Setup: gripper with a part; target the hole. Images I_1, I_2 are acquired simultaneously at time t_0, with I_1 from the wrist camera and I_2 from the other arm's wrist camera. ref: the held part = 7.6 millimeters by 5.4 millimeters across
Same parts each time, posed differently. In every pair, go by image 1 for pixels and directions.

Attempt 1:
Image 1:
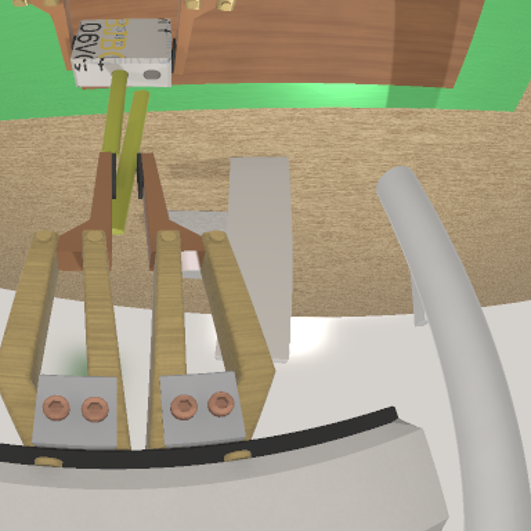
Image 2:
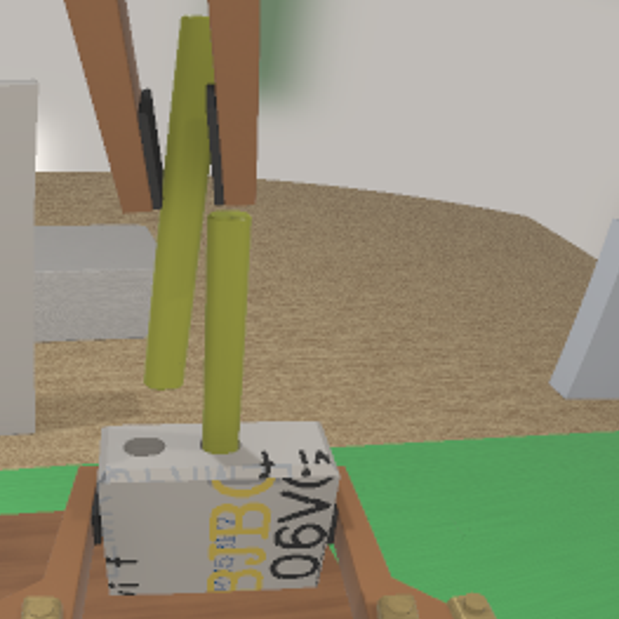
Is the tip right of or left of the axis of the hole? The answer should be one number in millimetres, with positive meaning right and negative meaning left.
-4.3

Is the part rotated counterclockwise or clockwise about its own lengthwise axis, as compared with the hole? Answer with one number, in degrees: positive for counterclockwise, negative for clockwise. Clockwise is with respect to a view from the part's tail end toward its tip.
19
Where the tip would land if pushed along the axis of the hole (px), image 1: [143, 67]

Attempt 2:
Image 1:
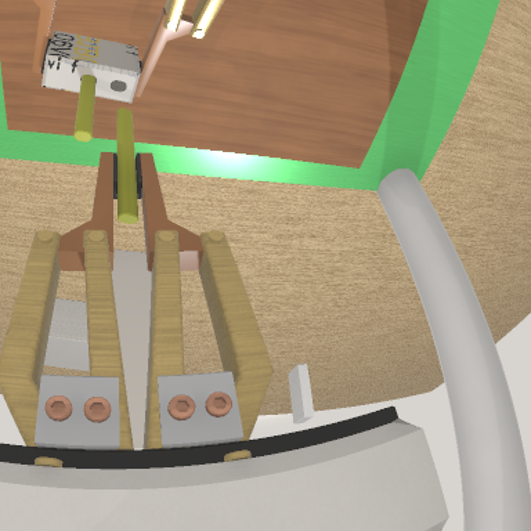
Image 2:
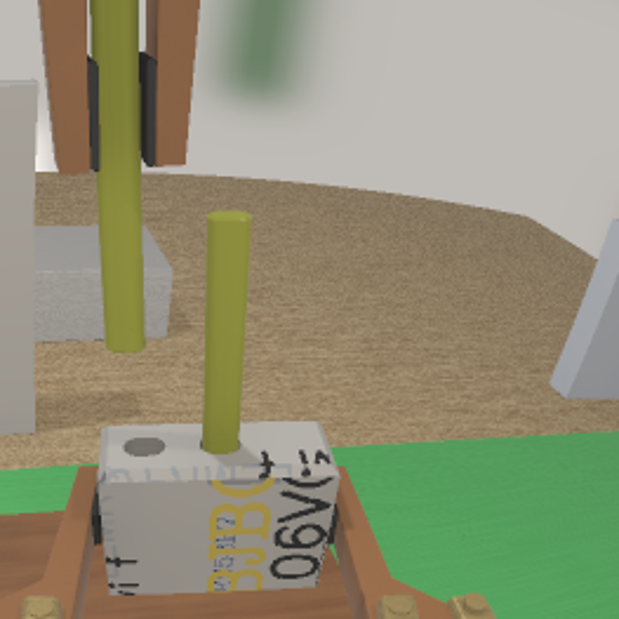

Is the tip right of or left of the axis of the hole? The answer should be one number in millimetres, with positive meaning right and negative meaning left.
2.4

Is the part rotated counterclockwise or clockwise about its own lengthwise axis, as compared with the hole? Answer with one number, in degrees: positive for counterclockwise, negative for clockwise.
-8
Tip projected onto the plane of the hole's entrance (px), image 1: [123, 89]

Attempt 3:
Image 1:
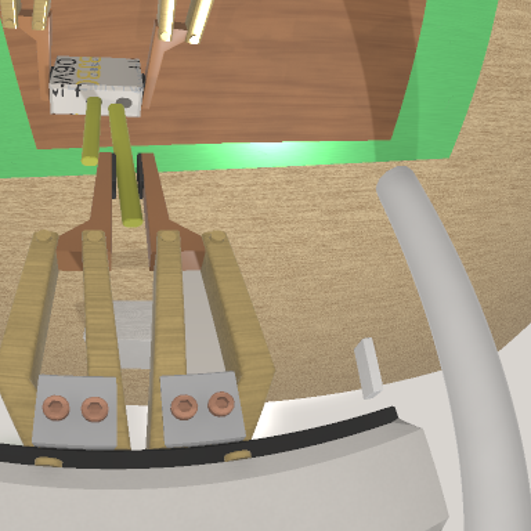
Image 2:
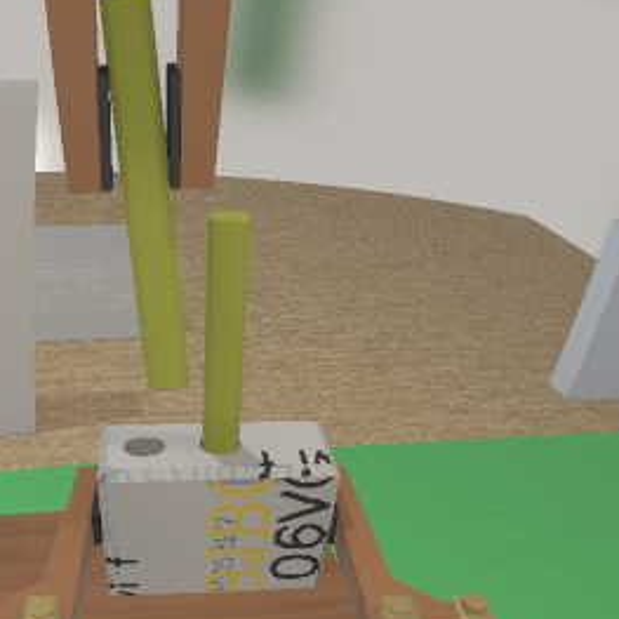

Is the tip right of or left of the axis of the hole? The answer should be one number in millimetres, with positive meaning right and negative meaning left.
-4.0

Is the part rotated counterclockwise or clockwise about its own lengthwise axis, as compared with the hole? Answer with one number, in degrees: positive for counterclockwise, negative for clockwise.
-4
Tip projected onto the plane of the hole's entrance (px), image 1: [115, 85]
